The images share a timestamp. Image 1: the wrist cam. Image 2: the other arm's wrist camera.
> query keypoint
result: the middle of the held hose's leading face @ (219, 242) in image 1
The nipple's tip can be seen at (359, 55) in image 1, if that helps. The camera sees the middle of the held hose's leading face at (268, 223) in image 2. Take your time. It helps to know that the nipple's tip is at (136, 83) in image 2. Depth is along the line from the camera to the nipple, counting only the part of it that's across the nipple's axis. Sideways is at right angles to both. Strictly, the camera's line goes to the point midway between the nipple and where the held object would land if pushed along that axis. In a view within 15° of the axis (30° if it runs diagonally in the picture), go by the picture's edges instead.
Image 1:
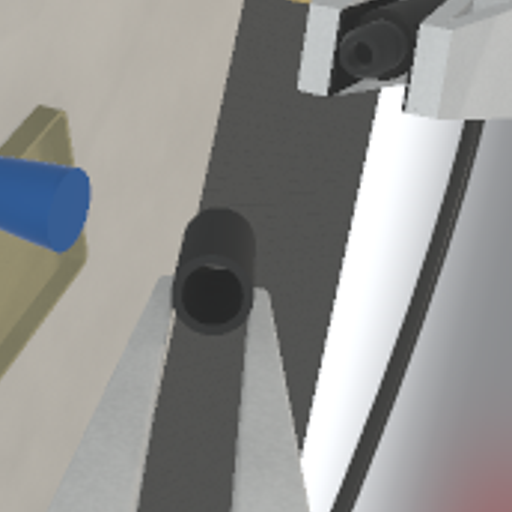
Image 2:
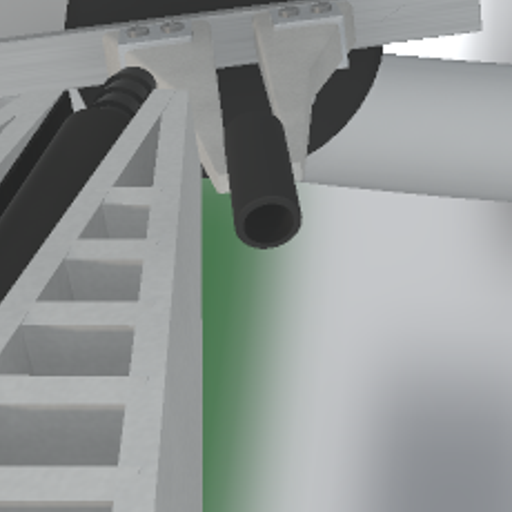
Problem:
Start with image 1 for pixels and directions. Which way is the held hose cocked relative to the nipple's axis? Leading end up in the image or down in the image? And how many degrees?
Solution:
Up, 11°
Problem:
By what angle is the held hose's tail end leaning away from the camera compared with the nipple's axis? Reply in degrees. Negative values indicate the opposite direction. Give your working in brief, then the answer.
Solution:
Leading end at (219, 242)
20 mm back along its center line: (213, 283)
If it were straight, that would be at (168, 278)
The difference has a component of 33.2 px towards the camera
At about 6.64 px/mm, that's 33.2 / 6.64 = 5.0 mm
Its tail end leans asin(5.0 / 20) = 14° that way, so its leading end points away from the camera
Answer: -14
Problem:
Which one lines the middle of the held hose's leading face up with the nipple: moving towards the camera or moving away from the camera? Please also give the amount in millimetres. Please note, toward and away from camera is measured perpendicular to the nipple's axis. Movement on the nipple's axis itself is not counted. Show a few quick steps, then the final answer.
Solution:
Image 1: leading end at (219, 242), nipple at (359, 55)
Image 2: leading end at (268, 223), nipple at (136, 83)
Let g be the gap along the axis, d the offset away from image 1's camera, and s the offset downward in image 1
s ≈ 12.8 mm
In image 1 it looks 30.4 mm out along the axis: 0.27 g + 0.96 d - 0.11 s = 30.4
In image 2 it looks -10.1 mm out along the axis: 0.6 g - 0.11 d - 0.79 s = -10.1
Solving: g = 5.8 mm, d = 31.5 mm
Answer: Towards, 31.5 mm
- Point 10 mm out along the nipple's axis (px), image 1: (341, 64)
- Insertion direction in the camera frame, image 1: [0.39, -0.12, 0.91]
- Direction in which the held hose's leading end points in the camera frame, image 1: [0.09, -0.14, 0.99]
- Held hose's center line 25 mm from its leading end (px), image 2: (254, 136)
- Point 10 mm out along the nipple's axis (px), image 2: (156, 49)
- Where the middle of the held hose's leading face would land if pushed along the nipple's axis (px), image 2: (260, 247)
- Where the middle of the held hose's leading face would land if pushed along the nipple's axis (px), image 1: (232, 233)
